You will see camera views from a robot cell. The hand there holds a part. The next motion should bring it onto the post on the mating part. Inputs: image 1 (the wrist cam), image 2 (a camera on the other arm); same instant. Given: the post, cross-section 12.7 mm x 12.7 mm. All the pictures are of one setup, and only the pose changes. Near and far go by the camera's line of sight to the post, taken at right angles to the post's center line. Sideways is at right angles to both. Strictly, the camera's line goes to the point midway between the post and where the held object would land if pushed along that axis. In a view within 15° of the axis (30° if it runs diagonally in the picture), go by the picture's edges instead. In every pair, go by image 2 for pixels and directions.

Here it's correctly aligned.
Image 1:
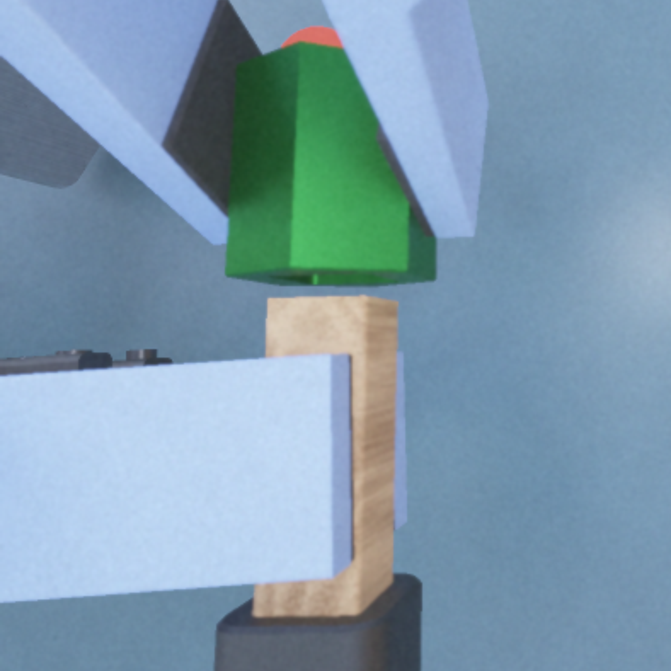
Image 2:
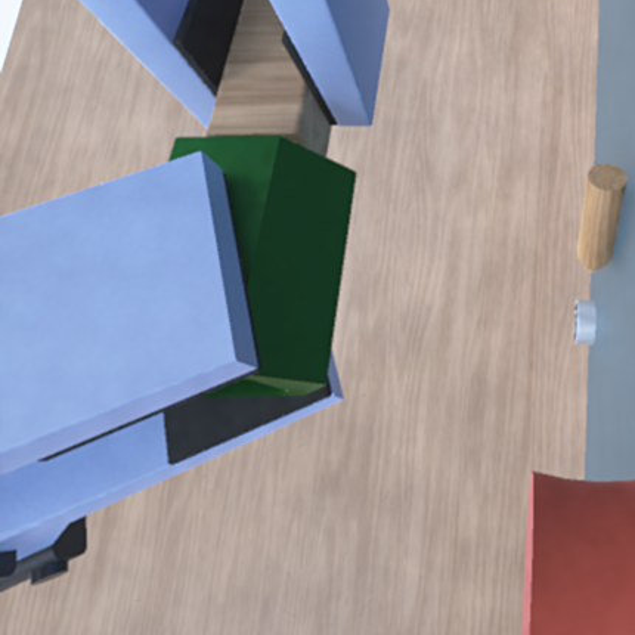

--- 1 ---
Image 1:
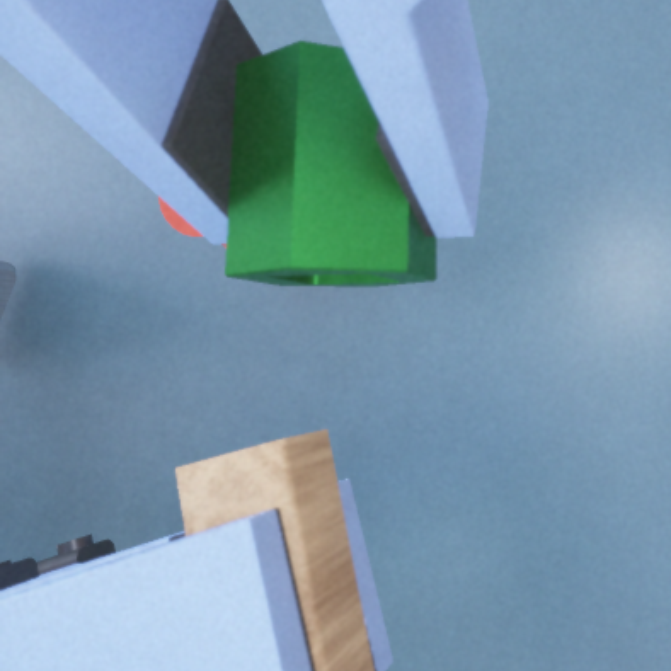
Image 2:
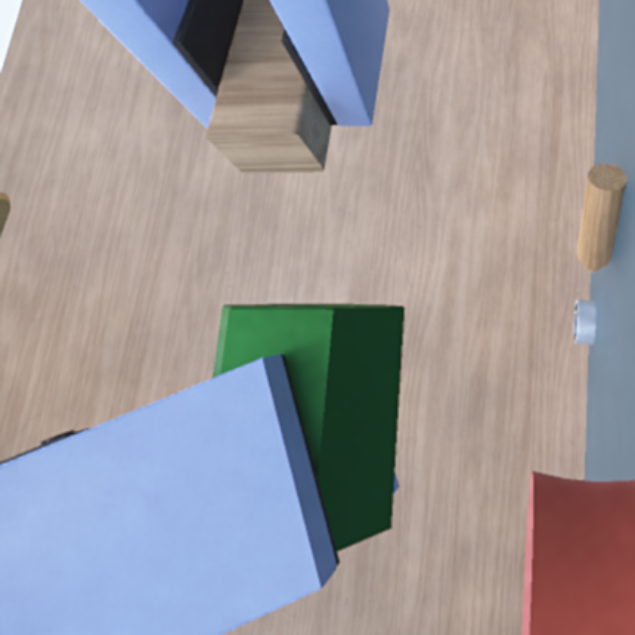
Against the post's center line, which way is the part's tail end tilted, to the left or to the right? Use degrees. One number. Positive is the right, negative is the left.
4

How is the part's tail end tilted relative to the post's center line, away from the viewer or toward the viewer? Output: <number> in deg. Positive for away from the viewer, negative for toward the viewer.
13

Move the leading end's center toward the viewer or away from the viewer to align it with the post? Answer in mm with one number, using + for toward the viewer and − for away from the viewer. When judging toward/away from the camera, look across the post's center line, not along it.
8.0
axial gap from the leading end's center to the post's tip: 18.5 mm

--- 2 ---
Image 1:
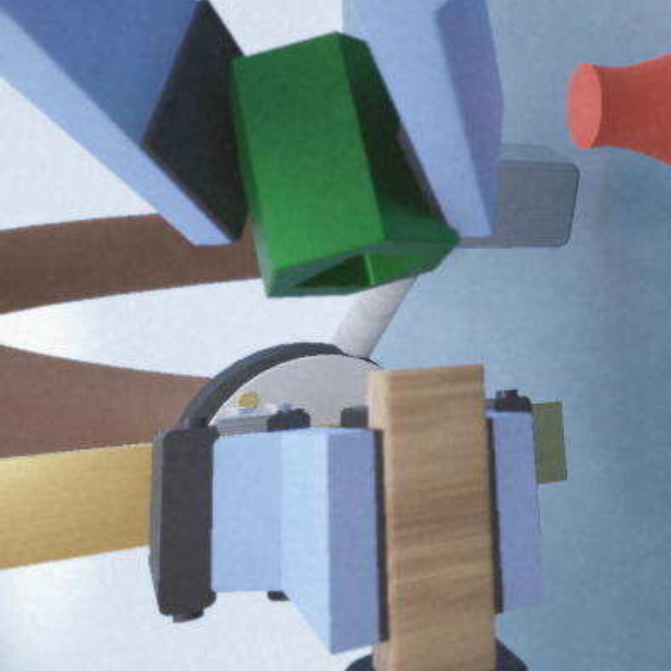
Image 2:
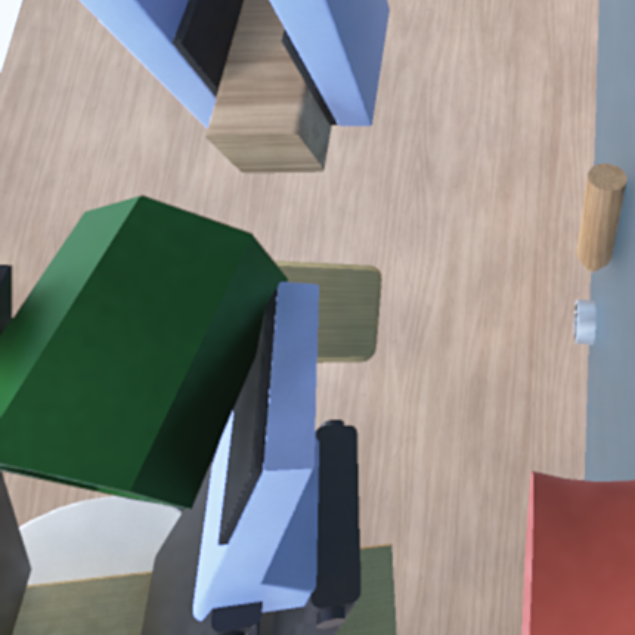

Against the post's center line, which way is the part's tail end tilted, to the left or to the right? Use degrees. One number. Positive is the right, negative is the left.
-12

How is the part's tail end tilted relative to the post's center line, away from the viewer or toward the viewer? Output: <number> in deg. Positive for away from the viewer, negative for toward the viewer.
-3

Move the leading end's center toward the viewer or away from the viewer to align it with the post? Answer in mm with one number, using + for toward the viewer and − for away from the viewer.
3.7
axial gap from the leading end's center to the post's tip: 13.0 mm

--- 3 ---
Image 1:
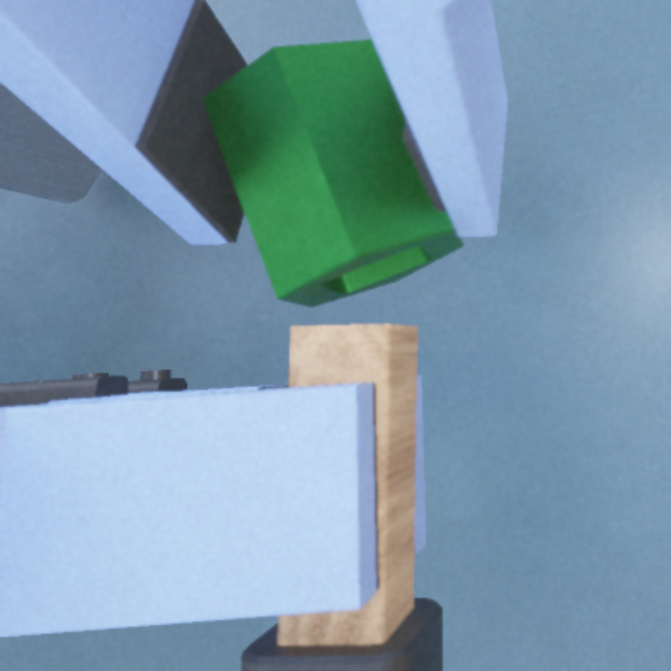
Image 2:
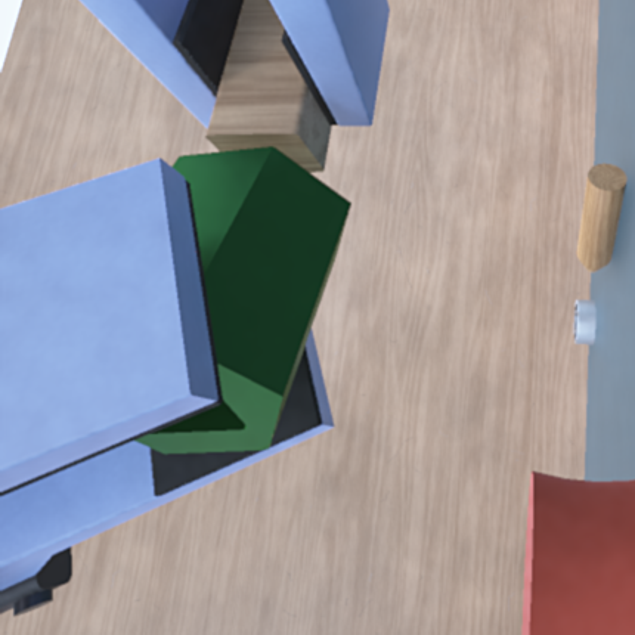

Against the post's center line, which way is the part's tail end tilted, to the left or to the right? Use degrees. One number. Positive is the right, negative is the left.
-11

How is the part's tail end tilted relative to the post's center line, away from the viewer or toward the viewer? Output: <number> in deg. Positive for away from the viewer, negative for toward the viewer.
-19

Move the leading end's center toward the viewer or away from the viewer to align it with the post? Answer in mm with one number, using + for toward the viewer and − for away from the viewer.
2.6
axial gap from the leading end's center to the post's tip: 7.2 mm

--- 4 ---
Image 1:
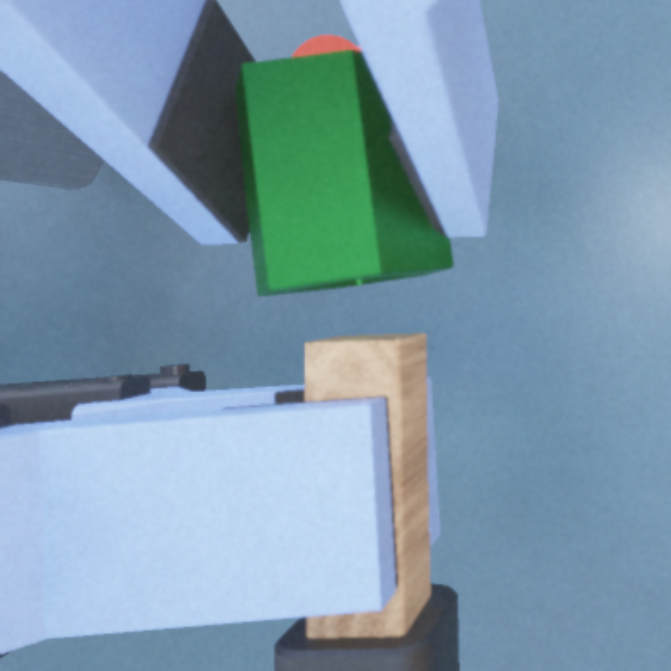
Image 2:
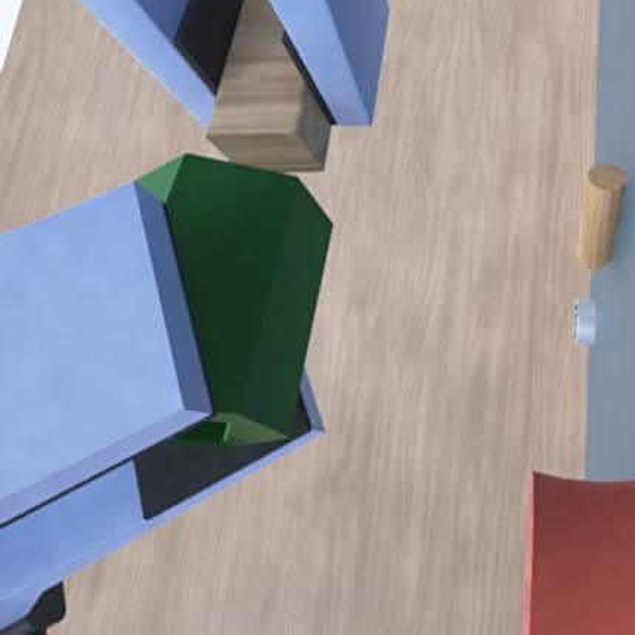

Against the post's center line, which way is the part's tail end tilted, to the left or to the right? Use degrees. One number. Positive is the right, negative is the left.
-3

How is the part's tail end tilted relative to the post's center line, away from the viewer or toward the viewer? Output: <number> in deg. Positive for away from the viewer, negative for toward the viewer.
-6
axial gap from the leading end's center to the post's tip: 7.6 mm

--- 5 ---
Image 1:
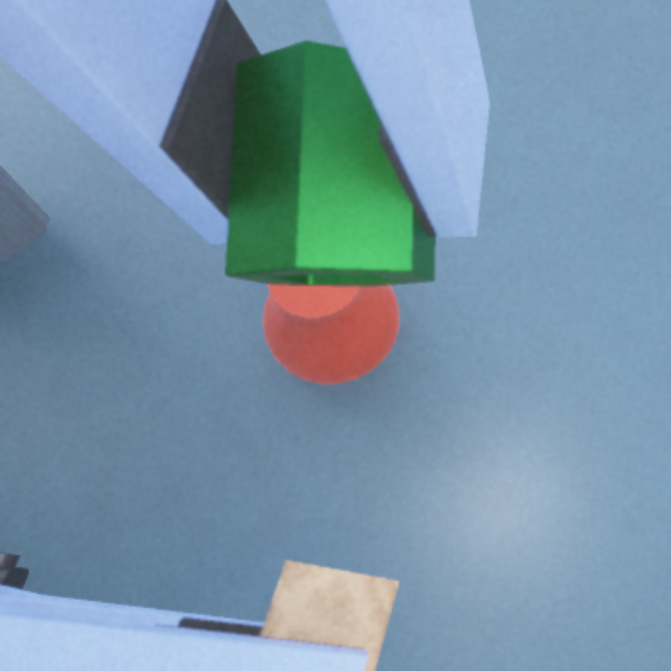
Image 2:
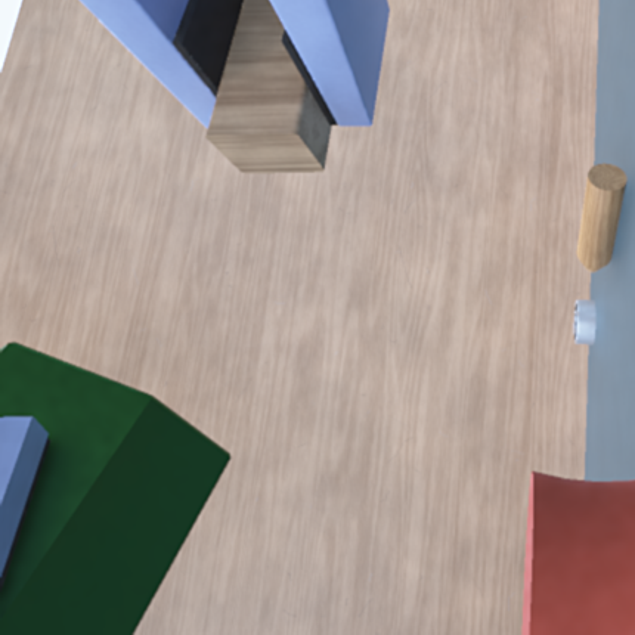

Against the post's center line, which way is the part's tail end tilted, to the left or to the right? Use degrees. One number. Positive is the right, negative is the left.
-21

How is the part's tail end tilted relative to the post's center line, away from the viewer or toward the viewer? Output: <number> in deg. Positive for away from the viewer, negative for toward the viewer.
-7

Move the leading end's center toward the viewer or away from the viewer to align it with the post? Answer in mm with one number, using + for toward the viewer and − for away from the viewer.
-8.2
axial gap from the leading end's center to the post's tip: 33.5 mm
